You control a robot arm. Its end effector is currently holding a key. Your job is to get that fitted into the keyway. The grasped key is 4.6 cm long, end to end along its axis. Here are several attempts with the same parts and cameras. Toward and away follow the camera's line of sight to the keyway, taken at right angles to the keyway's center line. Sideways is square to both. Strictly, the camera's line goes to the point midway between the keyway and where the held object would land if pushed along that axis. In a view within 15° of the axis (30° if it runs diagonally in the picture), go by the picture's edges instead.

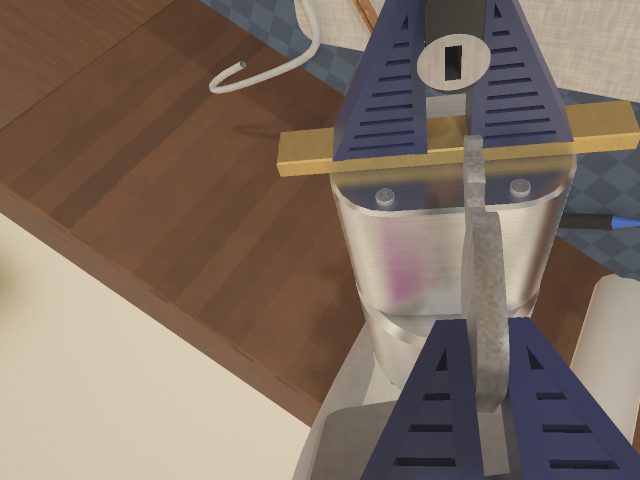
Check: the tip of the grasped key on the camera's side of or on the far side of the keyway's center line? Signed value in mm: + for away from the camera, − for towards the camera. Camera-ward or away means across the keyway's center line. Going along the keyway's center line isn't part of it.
-0.3

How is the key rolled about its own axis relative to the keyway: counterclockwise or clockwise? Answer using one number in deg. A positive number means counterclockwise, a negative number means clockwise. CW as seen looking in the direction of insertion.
-1

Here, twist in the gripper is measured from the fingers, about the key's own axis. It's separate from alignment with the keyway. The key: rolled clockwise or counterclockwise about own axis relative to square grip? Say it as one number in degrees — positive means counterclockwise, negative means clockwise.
-1
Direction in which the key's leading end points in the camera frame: [0.08, -0.90, 0.44]

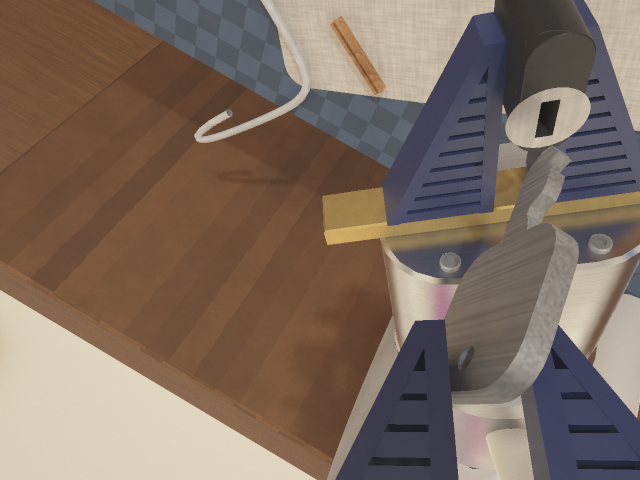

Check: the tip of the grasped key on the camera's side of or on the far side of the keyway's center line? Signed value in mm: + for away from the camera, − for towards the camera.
+2.2

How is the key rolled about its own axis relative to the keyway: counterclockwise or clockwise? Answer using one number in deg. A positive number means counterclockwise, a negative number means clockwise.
-30

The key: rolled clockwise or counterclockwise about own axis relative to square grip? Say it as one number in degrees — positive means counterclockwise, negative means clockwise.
-29
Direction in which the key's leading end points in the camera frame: [0.44, -0.82, 0.37]
